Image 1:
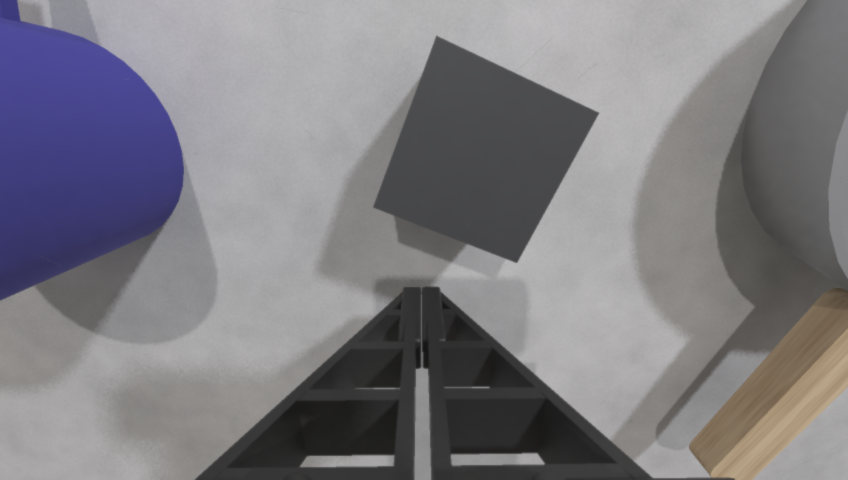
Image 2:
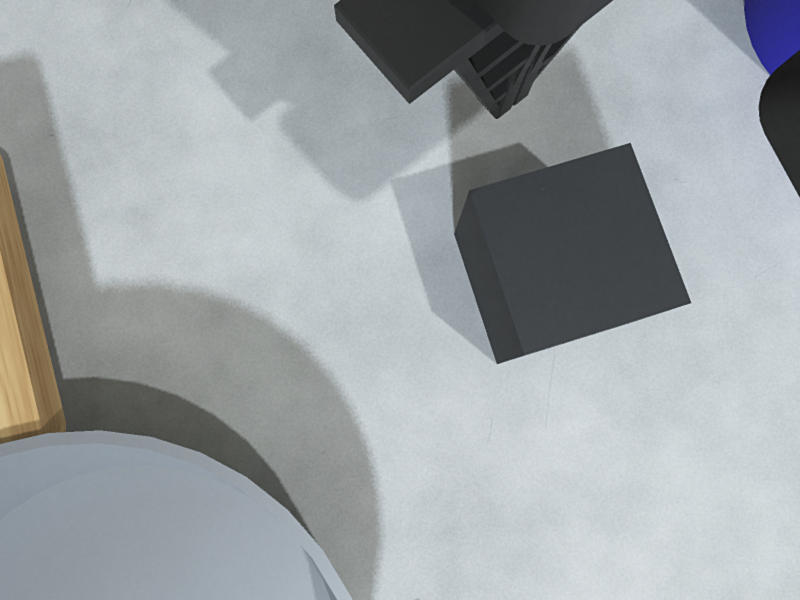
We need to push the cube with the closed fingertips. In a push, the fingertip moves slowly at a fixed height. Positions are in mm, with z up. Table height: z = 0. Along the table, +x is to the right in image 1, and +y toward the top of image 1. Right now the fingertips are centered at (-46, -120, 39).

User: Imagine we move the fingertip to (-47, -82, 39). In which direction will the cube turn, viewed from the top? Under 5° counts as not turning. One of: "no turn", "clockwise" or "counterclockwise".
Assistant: clockwise

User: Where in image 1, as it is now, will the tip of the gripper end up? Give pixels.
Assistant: (417, 197)

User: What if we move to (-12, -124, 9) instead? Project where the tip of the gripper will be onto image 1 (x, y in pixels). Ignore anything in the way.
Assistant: (495, 273)

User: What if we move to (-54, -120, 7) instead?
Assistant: (403, 264)

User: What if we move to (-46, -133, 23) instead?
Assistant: (422, 305)

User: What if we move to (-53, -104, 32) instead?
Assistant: (403, 253)

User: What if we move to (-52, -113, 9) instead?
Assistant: (408, 251)
